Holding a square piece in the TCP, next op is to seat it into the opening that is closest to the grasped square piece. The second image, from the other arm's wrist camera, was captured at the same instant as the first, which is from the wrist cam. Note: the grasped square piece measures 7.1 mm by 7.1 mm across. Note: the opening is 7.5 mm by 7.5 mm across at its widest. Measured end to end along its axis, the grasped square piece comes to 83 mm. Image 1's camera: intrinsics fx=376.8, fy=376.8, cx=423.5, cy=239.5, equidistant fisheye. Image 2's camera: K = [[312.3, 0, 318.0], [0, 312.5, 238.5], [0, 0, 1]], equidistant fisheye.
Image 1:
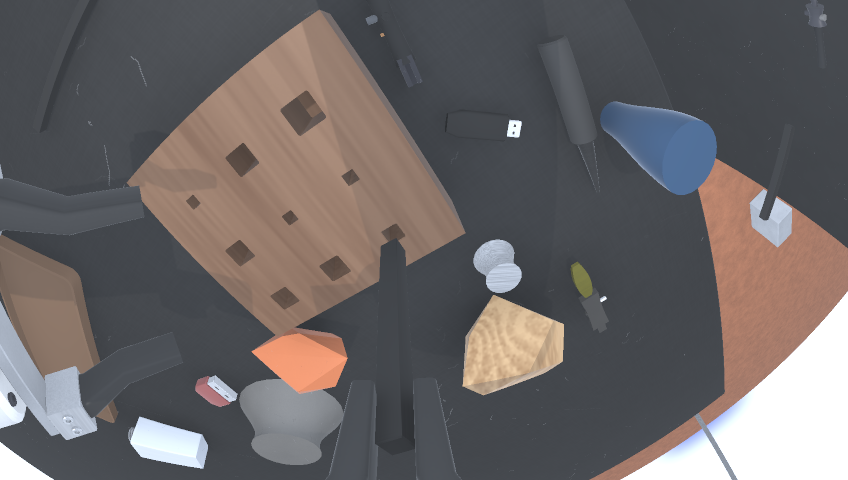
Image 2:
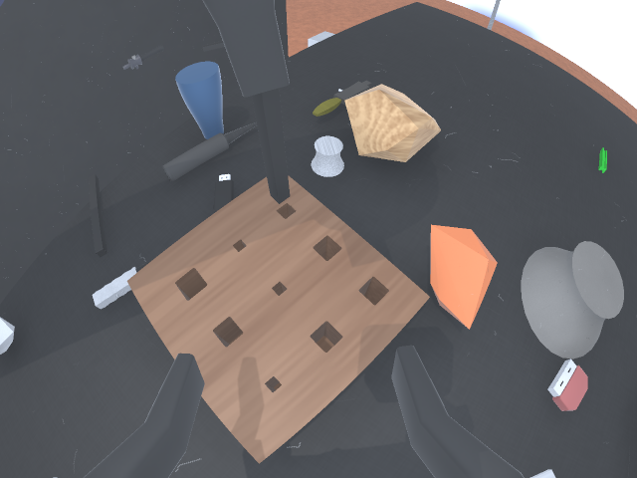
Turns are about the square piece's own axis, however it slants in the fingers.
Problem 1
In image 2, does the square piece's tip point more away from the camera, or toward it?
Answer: Away
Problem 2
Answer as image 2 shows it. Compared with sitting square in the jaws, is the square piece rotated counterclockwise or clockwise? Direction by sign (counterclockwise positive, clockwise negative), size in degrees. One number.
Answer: 28
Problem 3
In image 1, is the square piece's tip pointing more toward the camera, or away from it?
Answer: Away
